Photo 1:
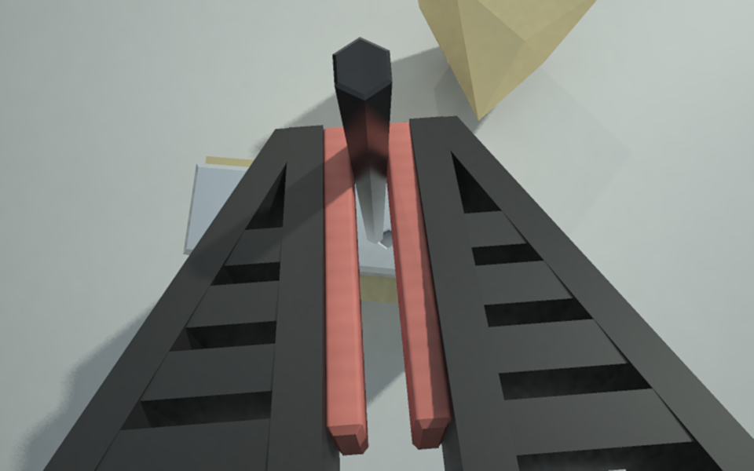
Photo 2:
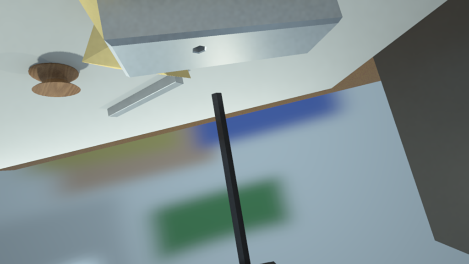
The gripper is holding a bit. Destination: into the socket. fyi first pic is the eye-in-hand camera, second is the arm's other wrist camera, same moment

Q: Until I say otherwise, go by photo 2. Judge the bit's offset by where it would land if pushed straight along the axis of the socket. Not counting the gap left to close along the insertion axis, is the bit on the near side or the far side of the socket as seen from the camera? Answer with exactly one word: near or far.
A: near
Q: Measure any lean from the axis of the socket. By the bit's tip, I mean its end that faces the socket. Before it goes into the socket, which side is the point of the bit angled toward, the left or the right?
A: It's angled toward the right.
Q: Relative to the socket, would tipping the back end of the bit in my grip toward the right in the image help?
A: Yes
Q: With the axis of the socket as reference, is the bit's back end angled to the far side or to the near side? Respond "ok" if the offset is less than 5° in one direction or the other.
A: ok
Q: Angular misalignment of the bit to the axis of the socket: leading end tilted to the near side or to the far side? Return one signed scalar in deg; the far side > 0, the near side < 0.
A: +1
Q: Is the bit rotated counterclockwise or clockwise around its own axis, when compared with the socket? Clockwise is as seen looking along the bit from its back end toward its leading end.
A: Counterclockwise
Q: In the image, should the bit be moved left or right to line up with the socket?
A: Left
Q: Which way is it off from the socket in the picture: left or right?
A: Right
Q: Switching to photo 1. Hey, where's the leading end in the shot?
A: x=374, y=235
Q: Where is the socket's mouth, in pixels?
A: x=387, y=238
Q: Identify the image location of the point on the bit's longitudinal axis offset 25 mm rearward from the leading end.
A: x=373, y=217
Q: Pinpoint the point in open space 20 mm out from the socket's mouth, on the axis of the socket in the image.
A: x=383, y=227
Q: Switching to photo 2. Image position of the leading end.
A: x=216, y=94
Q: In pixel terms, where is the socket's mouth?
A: x=199, y=49
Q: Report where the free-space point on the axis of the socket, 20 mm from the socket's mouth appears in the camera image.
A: x=212, y=104
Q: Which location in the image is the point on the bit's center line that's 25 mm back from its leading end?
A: x=229, y=169
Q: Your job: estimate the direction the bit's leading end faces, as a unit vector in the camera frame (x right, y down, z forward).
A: [-0.17, -0.98, 0.13]
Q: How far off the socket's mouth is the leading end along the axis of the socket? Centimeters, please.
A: 1.71 cm
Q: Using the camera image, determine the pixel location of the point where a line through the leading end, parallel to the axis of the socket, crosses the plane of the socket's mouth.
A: x=205, y=46
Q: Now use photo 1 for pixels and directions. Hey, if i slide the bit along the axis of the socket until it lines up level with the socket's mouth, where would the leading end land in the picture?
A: x=379, y=243
